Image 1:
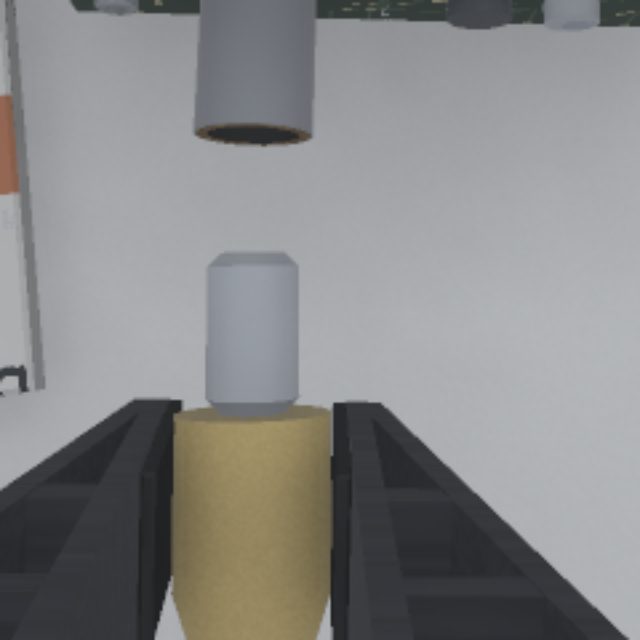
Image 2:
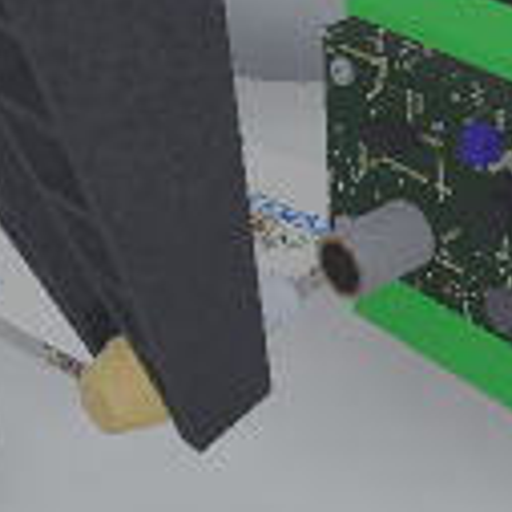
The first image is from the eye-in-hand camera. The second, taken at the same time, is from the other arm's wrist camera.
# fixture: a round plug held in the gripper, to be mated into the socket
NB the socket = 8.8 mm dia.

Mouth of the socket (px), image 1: (253, 135)
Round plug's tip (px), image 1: (252, 252)
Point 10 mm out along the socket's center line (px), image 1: (249, 241)
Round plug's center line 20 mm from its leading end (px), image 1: (252, 484)
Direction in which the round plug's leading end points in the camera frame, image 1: [-0.02, -0.98, 0.19]
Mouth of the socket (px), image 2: (339, 267)
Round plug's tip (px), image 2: (286, 291)
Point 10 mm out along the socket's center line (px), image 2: (290, 292)
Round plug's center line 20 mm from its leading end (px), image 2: (184, 353)
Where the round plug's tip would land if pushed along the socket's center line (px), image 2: (341, 263)
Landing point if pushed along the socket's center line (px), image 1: (257, 133)
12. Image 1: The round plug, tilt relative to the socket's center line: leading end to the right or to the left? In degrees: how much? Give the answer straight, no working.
2° left
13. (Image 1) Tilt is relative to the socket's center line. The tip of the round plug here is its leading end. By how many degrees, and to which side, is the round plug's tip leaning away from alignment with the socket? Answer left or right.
2 degrees, left
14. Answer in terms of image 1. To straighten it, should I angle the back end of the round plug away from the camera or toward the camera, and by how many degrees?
Toward the camera, 3 degrees
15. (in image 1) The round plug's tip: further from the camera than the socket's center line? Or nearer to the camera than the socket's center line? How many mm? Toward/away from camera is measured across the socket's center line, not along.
1 mm nearer
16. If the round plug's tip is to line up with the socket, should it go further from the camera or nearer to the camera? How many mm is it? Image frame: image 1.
1 mm further
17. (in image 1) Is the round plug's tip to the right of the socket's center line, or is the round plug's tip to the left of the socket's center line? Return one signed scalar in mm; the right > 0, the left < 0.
0
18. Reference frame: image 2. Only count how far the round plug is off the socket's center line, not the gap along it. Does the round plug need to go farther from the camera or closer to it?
Farther from the camera, by 1 mm.
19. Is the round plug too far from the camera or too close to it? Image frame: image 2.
Too close to the camera, by 1 mm.
